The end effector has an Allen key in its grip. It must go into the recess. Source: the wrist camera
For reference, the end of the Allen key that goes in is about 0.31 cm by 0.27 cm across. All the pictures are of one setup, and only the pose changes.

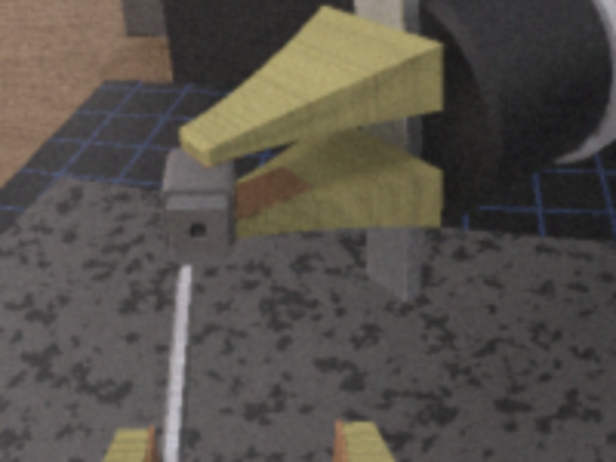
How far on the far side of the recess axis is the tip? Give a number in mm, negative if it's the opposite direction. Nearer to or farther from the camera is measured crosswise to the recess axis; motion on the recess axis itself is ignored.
0
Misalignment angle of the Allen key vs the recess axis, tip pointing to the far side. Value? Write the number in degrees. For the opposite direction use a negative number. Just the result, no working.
0
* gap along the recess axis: 15 mm

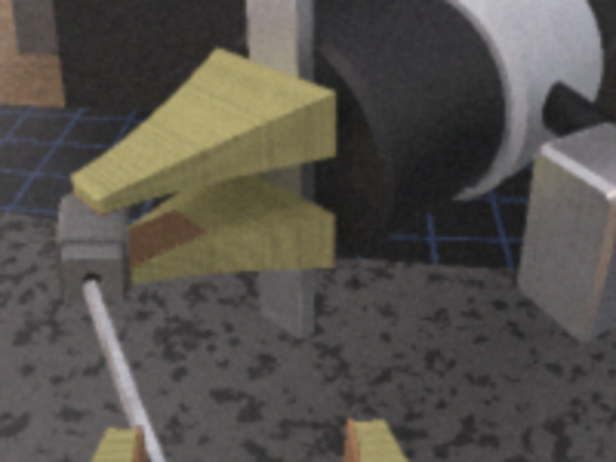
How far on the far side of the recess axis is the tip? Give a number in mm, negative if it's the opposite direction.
-6
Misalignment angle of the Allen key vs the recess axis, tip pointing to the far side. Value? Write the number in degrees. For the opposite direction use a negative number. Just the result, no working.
3
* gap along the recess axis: 11 mm
